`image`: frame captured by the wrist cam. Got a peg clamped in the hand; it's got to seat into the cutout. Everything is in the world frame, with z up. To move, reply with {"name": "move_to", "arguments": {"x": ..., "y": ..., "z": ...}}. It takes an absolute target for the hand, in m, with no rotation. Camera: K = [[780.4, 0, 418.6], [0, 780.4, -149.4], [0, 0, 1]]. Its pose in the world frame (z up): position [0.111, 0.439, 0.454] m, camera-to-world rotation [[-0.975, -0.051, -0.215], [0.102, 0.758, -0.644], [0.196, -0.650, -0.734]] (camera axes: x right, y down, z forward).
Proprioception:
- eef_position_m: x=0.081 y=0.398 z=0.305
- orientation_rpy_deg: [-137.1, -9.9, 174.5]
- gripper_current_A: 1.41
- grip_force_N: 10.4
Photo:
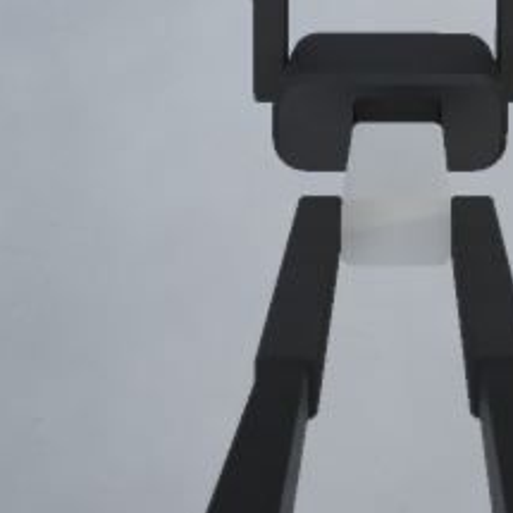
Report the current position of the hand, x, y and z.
x=0.081 y=0.398 z=0.305

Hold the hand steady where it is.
{"name": "move_to", "arguments": {"x": 0.081, "y": 0.398, "z": 0.305}}

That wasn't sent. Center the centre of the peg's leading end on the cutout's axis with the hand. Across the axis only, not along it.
{"name": "move_to", "arguments": {"x": 0.081, "y": 0.398, "z": 0.305}}
